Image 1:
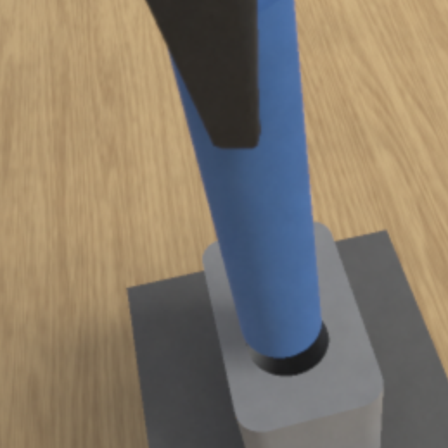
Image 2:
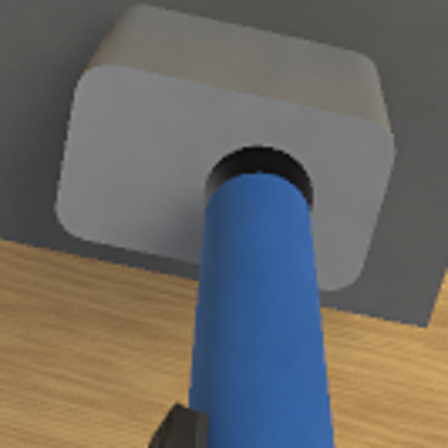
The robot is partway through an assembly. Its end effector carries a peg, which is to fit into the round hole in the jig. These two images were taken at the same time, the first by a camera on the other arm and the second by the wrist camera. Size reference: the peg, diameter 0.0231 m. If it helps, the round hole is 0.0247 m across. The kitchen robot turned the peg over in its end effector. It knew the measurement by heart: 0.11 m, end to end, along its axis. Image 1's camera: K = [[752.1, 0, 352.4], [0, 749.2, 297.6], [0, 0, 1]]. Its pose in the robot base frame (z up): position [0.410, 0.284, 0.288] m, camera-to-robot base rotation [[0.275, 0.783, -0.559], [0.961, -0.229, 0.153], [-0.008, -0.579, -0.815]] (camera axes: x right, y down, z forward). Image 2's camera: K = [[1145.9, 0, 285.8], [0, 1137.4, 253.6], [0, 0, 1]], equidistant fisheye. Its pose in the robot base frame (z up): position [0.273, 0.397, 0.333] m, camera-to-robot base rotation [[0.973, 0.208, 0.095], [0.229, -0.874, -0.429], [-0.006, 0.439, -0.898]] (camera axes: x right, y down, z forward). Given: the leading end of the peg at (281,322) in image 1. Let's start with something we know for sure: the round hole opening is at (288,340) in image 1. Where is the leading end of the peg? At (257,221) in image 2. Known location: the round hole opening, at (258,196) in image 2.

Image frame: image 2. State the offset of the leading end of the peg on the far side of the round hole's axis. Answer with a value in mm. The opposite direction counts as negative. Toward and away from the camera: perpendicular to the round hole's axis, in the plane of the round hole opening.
1
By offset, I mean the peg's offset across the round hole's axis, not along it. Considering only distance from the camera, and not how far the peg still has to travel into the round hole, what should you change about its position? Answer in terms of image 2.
Move it closer to the camera
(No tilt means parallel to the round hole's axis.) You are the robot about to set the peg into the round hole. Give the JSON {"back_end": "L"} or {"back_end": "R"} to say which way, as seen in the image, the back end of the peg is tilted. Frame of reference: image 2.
{"back_end": "R"}
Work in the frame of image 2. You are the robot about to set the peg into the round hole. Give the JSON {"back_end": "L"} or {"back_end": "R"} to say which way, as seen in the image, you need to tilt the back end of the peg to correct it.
{"back_end": "L"}
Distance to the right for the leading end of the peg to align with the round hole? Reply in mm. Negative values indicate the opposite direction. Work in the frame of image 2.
0
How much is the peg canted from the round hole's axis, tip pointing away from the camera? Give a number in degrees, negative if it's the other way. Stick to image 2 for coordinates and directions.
-1
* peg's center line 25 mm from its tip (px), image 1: (272,272)
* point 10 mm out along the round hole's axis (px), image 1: (285,322)
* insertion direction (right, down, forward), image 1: [0.01, 0.58, 0.82]
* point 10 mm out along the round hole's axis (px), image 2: (257,215)
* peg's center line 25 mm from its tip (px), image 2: (257,276)
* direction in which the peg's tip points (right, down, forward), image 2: [-0.03, -0.46, 0.89]
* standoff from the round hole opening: 11 mm
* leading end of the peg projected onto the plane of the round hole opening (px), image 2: (258,201)
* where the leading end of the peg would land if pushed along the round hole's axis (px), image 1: (284,342)
